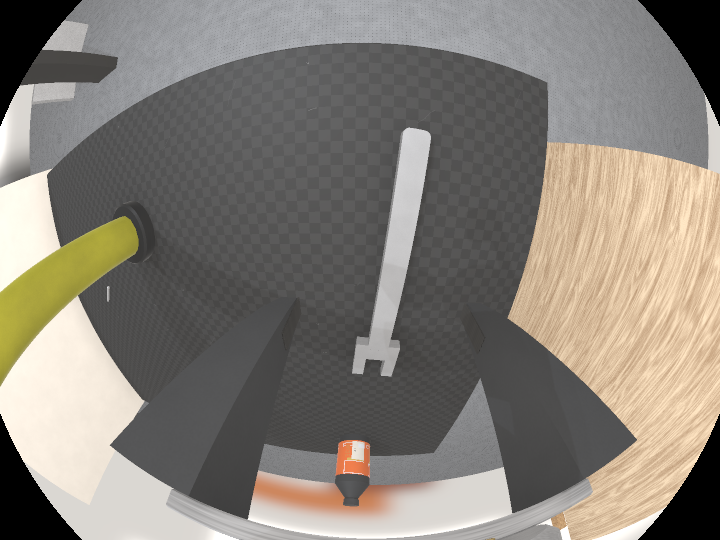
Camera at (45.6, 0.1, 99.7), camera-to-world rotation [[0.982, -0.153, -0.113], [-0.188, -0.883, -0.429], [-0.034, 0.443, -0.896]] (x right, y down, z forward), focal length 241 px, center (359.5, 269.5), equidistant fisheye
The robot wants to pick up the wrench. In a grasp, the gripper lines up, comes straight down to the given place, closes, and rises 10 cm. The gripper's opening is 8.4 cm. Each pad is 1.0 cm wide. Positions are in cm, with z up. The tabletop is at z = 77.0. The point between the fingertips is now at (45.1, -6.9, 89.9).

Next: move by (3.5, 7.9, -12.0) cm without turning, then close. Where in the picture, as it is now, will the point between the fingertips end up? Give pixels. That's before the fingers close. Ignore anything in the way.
(400, 144)

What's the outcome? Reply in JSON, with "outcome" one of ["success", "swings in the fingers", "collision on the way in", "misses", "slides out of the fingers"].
{"outcome": "swings in the fingers"}

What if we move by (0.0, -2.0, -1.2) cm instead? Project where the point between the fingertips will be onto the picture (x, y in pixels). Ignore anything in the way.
(387, 324)

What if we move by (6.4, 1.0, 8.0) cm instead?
(605, 395)

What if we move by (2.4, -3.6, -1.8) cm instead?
(426, 331)

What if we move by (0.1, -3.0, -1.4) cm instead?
(390, 334)
